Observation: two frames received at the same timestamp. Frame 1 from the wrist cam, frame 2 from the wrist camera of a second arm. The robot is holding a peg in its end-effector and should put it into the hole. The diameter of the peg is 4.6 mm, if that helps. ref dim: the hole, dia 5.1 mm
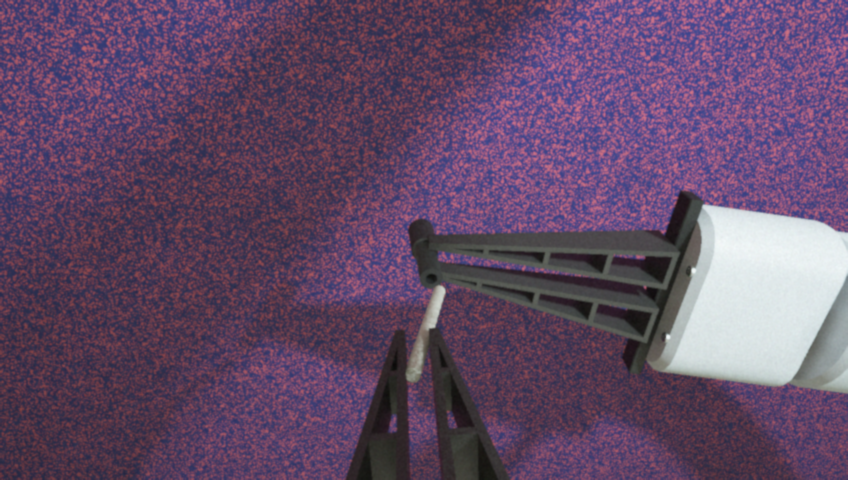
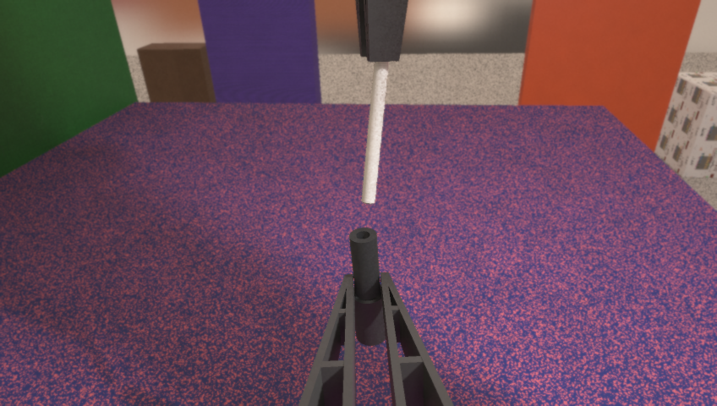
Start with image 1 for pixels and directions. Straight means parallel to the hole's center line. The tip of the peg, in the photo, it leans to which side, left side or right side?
right
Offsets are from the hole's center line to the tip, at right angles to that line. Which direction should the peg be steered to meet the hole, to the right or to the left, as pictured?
It should be steered to the left.
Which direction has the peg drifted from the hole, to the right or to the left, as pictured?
It has drifted to the right.
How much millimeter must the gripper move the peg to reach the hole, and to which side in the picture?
2 mm to the left
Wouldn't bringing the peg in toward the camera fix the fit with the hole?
No
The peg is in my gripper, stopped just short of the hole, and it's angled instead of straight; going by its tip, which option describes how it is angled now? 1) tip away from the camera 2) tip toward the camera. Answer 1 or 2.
1
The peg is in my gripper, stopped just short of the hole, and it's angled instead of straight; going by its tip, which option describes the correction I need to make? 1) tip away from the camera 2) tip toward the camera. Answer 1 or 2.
2
